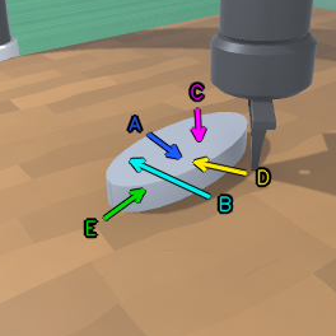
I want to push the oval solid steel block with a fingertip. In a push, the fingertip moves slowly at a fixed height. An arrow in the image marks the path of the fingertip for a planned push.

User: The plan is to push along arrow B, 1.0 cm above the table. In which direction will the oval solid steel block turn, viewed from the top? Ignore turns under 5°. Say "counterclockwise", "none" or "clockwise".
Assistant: clockwise

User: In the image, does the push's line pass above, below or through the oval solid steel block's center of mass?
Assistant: Below it

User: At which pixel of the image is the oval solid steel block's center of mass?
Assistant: (182, 156)

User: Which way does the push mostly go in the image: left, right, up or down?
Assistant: left
